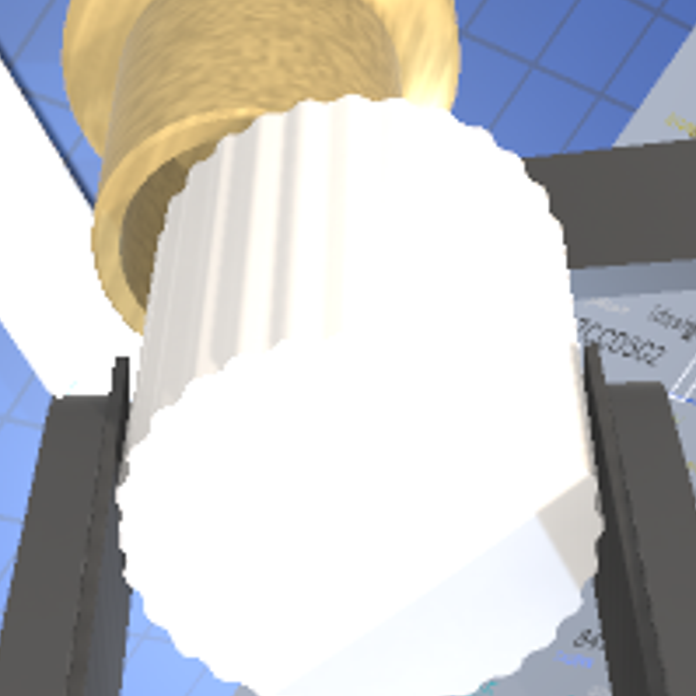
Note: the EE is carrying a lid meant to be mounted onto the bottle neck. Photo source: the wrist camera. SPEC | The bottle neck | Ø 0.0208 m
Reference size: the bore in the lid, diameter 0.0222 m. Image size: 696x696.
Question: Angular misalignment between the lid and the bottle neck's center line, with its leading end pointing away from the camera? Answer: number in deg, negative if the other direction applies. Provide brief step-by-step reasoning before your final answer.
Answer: Leading end at (360, 271)
20 mm back along its center line: (358, 498)
If it were straight, that would be at (368, 498)
The difference has a component of 0.4 px further from the camera
At about 14.53 px/mm, that's 0.4 / 14.53 = 0.0 mm
Its rear end leans asin(0.0 / 20) = 0° that way
=> 0
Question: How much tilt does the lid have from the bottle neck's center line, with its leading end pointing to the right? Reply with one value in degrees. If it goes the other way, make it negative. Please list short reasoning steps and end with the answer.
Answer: Leading end at (360, 271)
20 mm back along its center line: (358, 498)
If it were straight, that would be at (368, 498)
The difference has a component of 9.6 px to the left
At about 18.45 px/mm, that's 9.6 / 18.45 = 0.5 mm
Its rear end leans asin(0.5 / 20) = 1° that way, so its leading end points to the right
=> 1
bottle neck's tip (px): (251, 249)
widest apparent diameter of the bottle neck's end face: 309 px
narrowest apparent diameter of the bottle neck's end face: 256 px
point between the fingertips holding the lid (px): (358, 429)
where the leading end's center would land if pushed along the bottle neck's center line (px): (360, 251)
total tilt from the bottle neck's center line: 1°
